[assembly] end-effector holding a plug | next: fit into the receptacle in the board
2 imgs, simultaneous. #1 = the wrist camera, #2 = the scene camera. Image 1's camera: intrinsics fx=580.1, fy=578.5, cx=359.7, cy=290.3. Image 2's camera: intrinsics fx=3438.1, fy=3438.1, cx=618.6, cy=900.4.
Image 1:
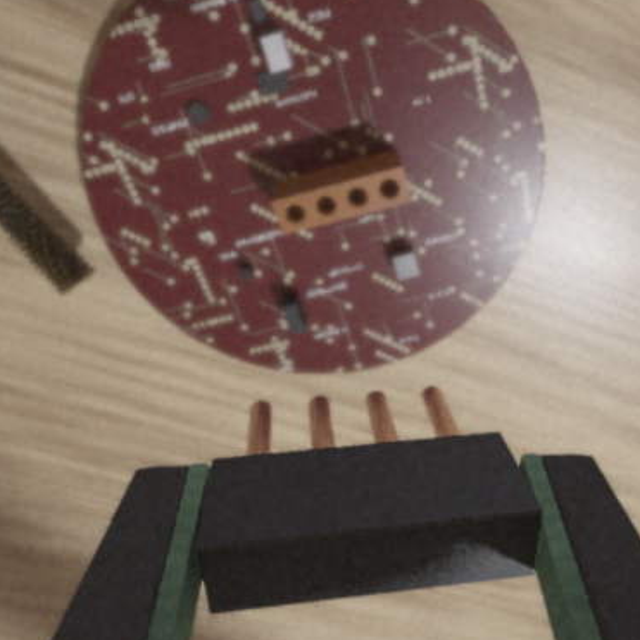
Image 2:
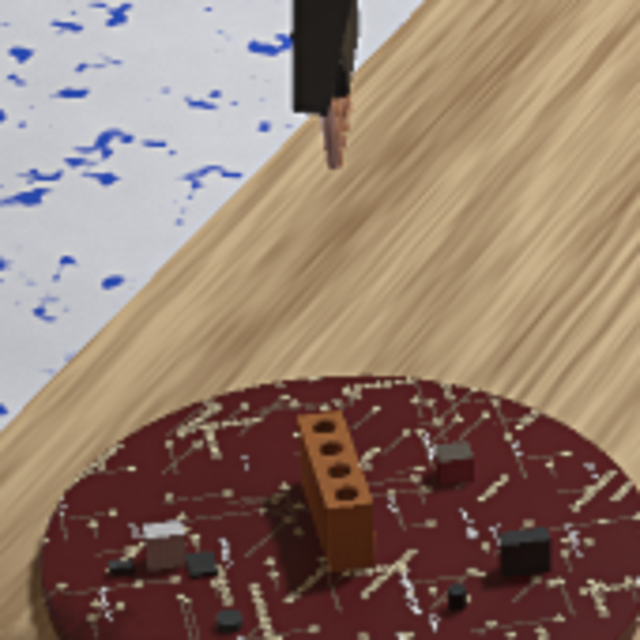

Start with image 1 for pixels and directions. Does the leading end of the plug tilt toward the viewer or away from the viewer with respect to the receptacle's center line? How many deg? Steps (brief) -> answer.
Leading end at (347, 402)
20 mm back along its center line: (366, 507)
If it were straight, that would be at (348, 520)
The difference has a component of 11.0 px toward the viewer
At about 6.29 px/mm, that's 11.0 / 6.29 = 1.7 mm
Its back end leans asin(1.7 / 20) = 5° that way, so its leading end points away from the viewer
Answer: 5° away
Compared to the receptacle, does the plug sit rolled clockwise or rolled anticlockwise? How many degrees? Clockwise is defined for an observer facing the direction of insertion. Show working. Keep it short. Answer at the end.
Across its leading end, its midline runs from (251, 410) to (441, 394)
Matched to the receptacle, that would run from (256, 429) to (439, 374)
So it's rolled about 14° clockwise
Answer: 14° clockwise
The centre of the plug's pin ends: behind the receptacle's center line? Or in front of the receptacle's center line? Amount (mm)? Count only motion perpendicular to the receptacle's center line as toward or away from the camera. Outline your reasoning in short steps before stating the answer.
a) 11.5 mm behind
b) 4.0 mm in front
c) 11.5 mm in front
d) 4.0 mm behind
Image 1: leading end at (347, 402), receptacle at (341, 201)
Image 2: leading end at (339, 138), receptacle at (334, 458)
Let g be the gap along the axis, d the offset away from image 1's camera, and s the offset to the right in image 1
s ≈ 1.0 mm
In image 1 it looks 27.8 mm out along the axis: 0.34 g + 0.94 d - 0.01 s = 27.8
In image 2 it looks 59.1 mm out along the axis: 0.83 g - 0.06 d + 0.56 s = 59.1
Solving: g = 70.8 mm, d = 4.0 mm
Answer: d
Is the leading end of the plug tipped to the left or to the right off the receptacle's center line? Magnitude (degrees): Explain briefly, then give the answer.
Leading end at (347, 402)
20 mm back along its center line: (366, 507)
If it were straight, that would be at (348, 520)
The difference has a component of 17.1 px to the right
At about 9.13 px/mm, that's 17.1 / 9.13 = 1.9 mm
Its back end leans asin(1.9 / 20) = 5° that way, so its leading end points to the left
Answer: 5° left
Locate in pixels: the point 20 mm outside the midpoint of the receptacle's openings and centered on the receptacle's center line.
(341, 234)
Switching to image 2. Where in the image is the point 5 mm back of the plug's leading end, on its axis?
(336, 113)
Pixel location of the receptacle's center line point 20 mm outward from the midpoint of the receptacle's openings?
(330, 373)
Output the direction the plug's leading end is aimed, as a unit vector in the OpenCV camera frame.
[0.07, 0.80, 0.59]
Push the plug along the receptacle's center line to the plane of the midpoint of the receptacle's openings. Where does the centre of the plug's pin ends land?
(353, 456)
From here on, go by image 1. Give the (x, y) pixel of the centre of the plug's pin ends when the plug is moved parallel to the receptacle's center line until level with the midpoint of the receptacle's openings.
(345, 215)
